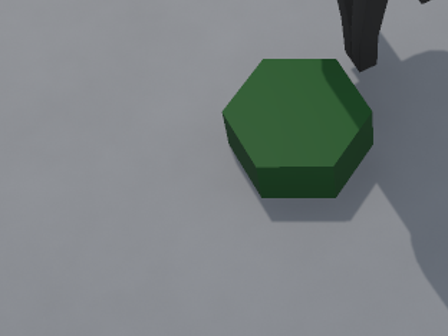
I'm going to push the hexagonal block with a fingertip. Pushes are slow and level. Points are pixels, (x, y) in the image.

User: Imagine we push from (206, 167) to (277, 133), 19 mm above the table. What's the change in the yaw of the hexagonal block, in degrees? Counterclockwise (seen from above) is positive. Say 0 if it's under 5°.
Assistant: 0
